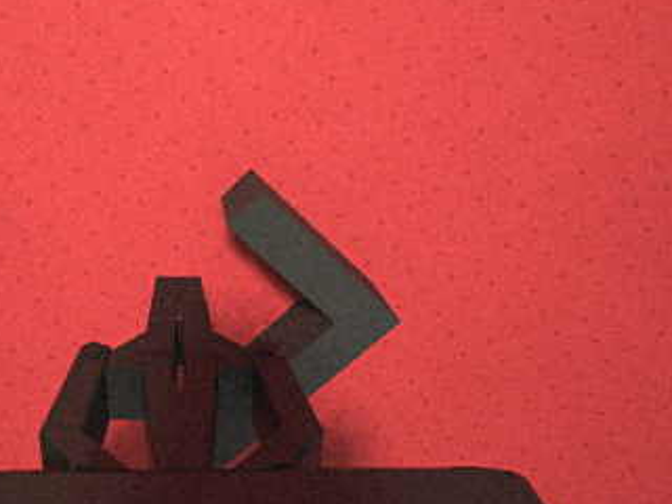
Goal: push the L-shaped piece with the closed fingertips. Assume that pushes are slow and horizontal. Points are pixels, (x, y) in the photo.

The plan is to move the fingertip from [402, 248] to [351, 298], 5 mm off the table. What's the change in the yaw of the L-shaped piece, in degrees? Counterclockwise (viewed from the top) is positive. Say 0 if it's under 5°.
-16
